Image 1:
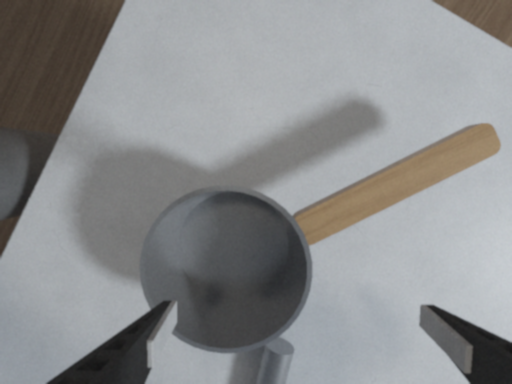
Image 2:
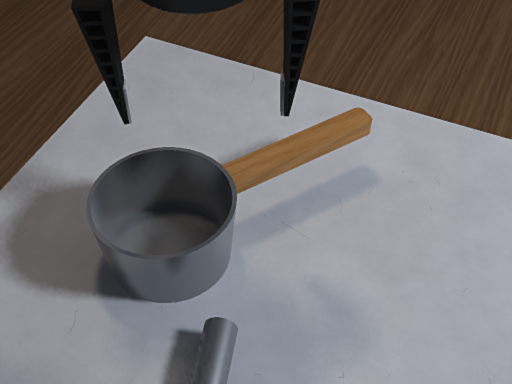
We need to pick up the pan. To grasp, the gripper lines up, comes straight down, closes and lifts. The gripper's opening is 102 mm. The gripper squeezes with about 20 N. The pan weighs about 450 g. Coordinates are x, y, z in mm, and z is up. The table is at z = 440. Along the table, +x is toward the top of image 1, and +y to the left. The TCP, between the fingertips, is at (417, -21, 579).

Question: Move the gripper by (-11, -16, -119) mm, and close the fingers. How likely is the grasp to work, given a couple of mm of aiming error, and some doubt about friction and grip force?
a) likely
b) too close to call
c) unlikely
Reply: a
